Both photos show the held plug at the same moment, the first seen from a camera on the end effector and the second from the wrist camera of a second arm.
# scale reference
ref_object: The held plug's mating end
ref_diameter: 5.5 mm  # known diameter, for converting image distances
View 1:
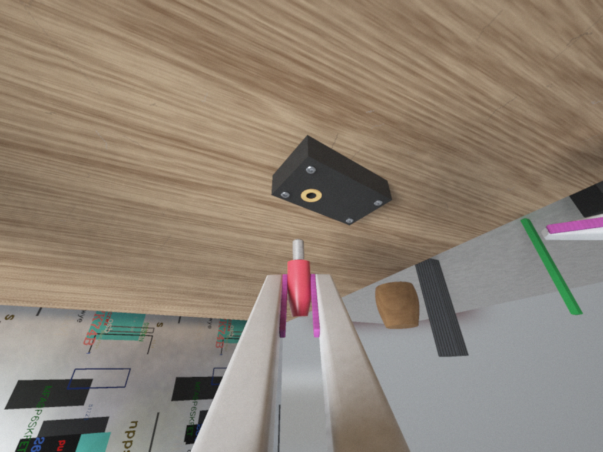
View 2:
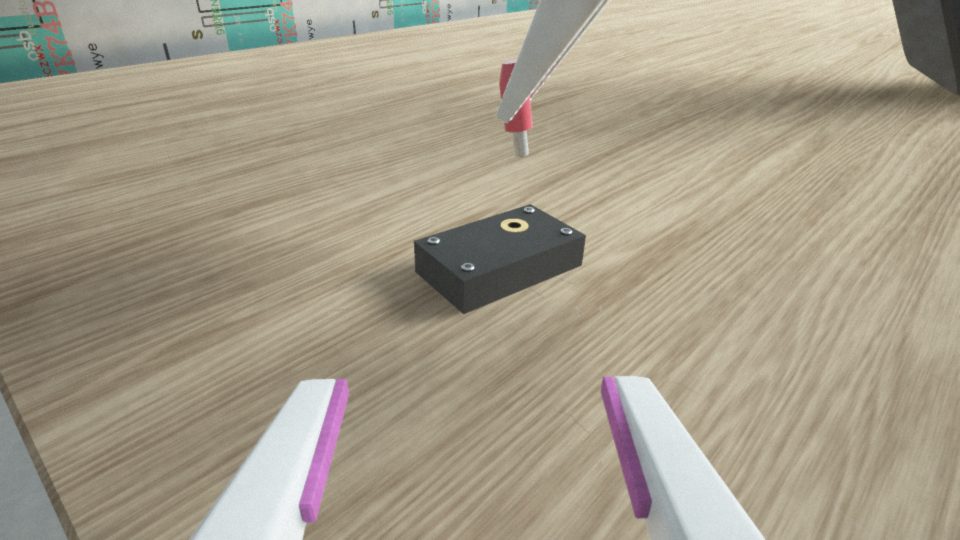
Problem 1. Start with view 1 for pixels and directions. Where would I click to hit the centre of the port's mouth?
(311, 195)
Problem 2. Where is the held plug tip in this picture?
(298, 240)
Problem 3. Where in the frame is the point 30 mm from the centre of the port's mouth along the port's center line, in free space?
(313, 246)
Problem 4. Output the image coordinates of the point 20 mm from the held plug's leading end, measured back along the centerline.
(299, 281)
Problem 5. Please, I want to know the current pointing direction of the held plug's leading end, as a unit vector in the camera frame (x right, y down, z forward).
[-0.03, -0.93, 0.35]
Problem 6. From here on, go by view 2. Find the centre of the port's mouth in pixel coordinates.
(514, 225)
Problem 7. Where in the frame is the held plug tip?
(521, 156)
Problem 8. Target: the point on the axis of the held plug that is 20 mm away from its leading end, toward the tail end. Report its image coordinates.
(515, 103)
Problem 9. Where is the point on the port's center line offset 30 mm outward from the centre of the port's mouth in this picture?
(518, 153)
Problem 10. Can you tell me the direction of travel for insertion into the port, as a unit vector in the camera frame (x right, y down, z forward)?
[-0.02, 0.84, 0.54]
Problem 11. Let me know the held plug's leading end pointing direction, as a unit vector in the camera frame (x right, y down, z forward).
[0.15, 0.86, 0.50]
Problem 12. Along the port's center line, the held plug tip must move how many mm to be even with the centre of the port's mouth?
26 mm
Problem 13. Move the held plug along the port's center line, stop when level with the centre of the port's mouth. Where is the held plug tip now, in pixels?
(518, 217)
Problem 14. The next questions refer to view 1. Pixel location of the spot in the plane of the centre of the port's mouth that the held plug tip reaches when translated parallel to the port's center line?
(298, 196)
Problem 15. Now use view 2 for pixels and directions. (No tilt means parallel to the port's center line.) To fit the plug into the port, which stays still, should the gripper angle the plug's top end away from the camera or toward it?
Angle the top end 2 degrees toward the camera.
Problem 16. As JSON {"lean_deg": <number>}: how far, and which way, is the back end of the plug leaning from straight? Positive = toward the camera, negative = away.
{"lean_deg": -2}
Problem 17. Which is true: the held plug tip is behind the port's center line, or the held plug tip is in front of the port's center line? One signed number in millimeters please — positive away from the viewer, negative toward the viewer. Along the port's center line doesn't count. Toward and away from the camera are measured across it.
7
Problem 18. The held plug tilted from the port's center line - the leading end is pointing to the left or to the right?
right
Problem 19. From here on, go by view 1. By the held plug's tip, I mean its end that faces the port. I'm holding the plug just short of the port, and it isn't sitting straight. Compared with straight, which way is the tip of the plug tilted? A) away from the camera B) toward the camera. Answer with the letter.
B
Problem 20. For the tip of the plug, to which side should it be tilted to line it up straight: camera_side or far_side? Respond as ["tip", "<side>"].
["tip", "far_side"]
